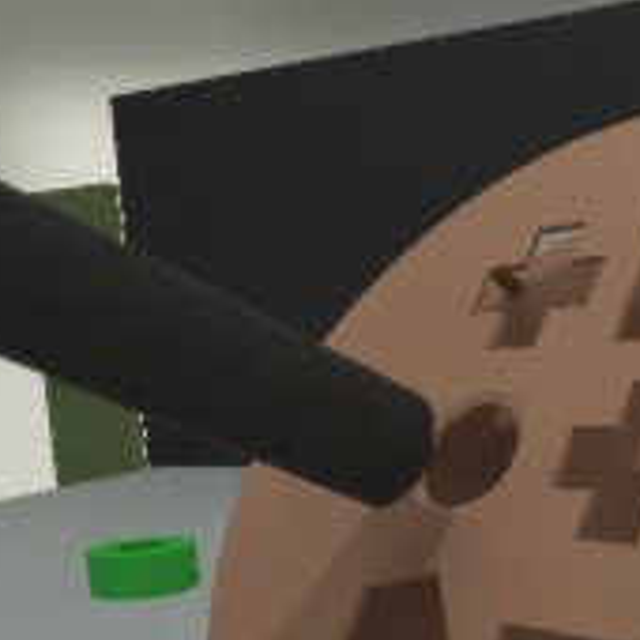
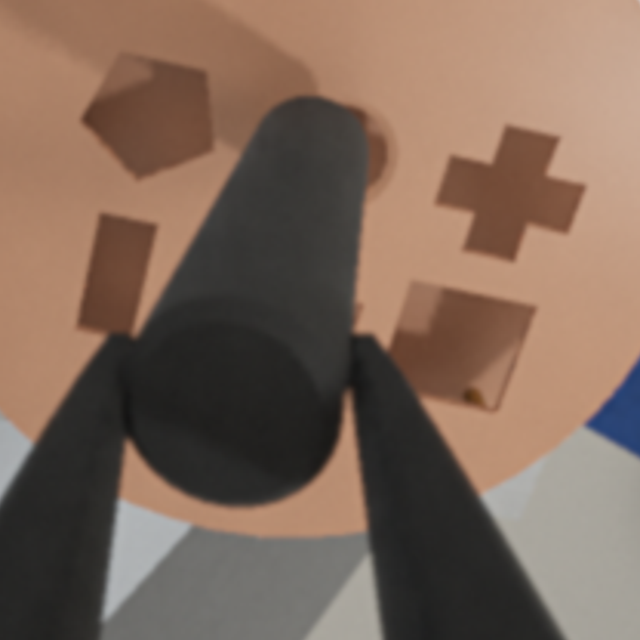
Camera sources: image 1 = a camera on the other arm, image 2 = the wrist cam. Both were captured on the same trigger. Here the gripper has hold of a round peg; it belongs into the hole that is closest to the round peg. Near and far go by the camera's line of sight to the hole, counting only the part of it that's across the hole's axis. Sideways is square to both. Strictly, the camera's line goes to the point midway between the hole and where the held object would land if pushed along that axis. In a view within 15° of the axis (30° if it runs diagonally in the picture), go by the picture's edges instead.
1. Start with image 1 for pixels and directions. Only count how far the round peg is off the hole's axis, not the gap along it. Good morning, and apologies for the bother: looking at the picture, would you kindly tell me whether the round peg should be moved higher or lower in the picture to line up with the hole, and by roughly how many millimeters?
Higher, by 8.5 mm

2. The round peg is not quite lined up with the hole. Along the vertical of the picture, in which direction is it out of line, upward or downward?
Downward

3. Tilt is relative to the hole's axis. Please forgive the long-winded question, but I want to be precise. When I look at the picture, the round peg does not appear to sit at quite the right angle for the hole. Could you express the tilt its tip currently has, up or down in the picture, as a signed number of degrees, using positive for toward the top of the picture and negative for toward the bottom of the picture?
+12°

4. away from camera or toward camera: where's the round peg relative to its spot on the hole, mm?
away from camera, 1.3 mm
